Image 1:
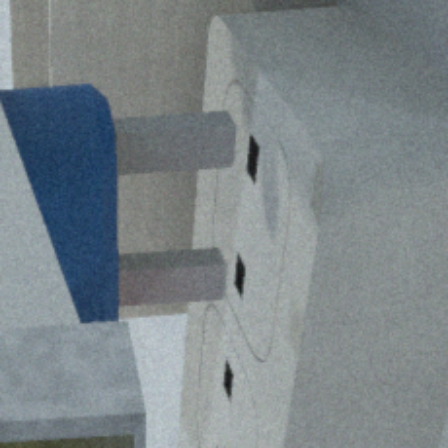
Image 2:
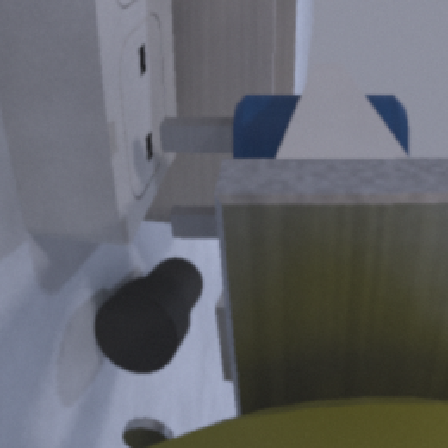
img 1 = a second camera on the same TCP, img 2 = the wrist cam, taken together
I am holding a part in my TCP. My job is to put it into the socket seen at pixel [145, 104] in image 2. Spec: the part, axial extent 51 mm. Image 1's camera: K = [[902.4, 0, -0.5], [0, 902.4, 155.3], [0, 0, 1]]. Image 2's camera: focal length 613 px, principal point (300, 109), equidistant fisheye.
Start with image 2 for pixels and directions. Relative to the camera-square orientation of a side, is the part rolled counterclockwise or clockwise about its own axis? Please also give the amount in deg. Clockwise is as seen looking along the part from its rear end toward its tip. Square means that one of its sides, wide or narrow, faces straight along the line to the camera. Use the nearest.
Counterclockwise, 31 deg
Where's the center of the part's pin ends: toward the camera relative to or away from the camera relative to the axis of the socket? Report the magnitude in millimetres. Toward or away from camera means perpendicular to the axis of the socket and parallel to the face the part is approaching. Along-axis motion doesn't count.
Toward, 6.5 mm
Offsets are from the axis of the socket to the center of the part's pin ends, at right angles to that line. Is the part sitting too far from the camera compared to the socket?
No
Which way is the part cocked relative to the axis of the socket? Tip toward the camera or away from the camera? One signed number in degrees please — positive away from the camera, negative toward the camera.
-2
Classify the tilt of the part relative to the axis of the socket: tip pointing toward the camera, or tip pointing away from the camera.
Toward
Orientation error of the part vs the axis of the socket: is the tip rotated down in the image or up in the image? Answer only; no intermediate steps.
Down
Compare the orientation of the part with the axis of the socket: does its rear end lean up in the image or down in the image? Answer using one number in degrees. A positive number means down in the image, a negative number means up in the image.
-3
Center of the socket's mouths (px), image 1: (246, 219)
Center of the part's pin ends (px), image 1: (227, 209)
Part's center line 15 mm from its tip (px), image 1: (117, 216)
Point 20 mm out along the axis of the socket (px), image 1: (118, 229)
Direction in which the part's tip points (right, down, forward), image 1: [1.00, -0.07, -0.03]
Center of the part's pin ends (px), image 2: (166, 180)
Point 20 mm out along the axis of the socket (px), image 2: (230, 108)
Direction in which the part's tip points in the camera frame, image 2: [-1.00, 0.00, 0.00]
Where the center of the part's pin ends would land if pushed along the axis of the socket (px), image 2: (133, 177)
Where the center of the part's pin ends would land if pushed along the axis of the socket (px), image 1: (284, 204)
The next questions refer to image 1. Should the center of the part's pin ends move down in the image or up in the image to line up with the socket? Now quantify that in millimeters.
Down, 1.7 mm
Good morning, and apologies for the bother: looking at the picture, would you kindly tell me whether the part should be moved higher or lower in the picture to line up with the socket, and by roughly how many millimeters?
Lower, by 1.7 mm
